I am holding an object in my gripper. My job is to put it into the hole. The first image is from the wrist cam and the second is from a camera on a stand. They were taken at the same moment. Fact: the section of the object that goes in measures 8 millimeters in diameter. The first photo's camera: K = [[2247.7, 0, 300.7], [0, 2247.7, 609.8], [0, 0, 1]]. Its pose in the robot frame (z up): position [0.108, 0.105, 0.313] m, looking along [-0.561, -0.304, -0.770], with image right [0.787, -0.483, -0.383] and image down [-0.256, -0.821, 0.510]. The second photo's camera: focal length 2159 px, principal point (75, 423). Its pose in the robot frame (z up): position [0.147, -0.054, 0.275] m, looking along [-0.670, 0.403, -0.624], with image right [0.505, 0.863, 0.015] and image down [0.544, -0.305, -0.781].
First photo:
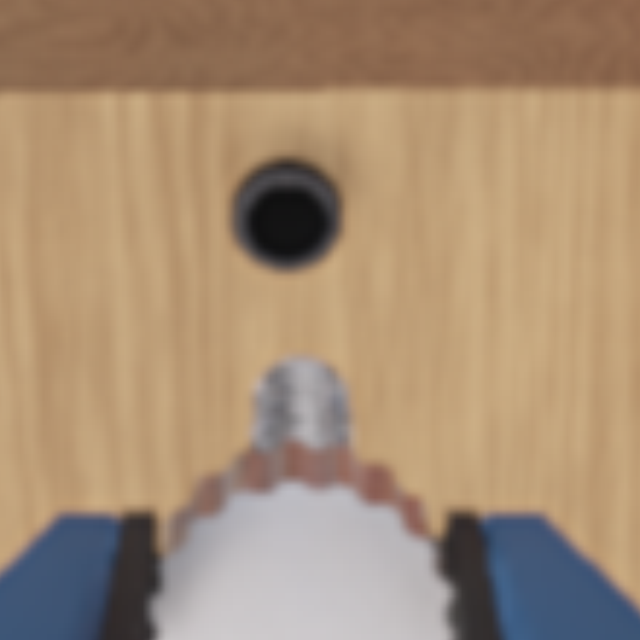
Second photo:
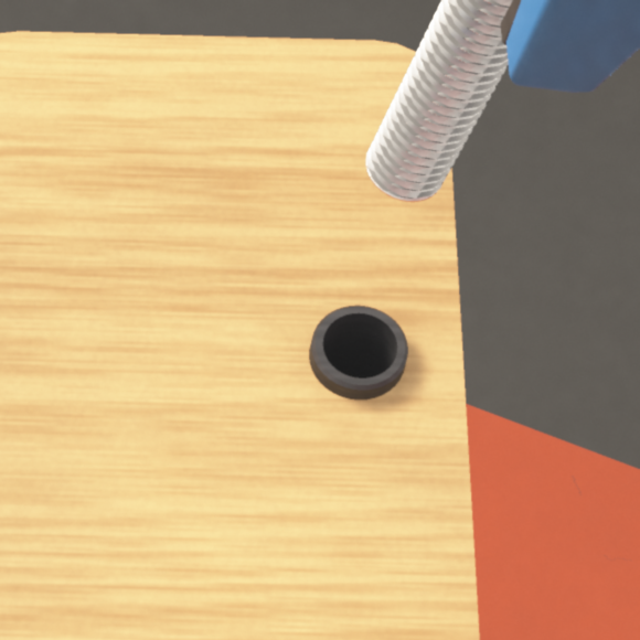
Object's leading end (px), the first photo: (301, 400)
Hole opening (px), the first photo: (287, 223)
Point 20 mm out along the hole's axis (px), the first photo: (294, 318)
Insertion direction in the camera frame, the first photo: [-0.04, -0.55, 0.83]
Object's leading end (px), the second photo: (403, 170)
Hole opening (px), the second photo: (360, 345)
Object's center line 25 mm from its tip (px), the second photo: (490, 2)
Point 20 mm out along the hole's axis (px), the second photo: (383, 250)
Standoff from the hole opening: 35 mm
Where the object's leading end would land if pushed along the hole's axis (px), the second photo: (360, 345)
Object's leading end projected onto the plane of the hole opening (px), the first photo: (287, 223)
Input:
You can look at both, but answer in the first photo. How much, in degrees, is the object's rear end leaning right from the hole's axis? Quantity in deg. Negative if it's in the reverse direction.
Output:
-1.4
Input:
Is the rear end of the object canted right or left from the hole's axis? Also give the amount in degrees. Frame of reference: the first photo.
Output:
Left, 1.4°
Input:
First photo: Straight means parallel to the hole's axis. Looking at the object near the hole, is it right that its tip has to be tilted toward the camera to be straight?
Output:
Yes
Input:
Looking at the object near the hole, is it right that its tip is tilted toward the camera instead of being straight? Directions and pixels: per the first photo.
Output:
No
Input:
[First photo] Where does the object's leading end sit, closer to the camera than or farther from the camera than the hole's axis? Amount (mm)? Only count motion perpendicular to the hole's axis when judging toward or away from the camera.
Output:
0 mm
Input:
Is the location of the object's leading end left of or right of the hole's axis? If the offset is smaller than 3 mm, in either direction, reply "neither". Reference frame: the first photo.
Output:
neither
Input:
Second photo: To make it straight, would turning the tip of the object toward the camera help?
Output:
No
